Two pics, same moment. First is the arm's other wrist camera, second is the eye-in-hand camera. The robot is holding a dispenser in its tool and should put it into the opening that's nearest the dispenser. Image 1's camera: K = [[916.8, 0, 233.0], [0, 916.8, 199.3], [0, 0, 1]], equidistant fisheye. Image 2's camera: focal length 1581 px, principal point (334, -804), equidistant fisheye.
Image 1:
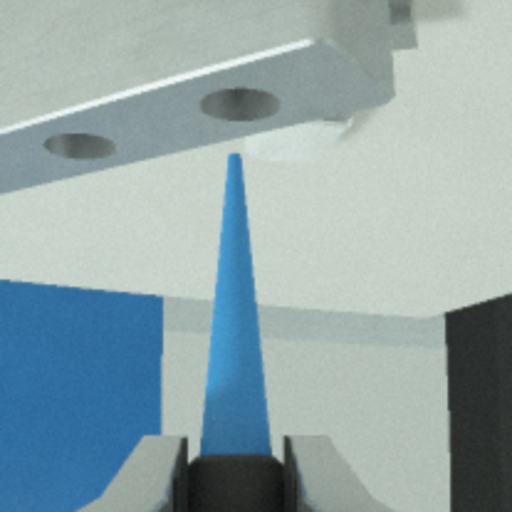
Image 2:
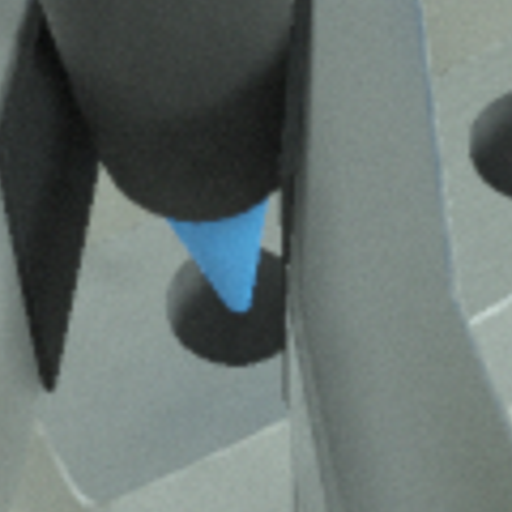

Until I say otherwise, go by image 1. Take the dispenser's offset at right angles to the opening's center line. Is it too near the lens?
Yes
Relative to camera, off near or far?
Near
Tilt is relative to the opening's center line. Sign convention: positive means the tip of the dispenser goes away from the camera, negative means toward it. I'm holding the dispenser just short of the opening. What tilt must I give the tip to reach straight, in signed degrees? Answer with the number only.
-4
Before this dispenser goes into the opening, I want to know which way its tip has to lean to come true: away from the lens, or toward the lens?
Toward the lens
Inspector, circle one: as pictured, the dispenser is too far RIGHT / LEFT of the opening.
Left
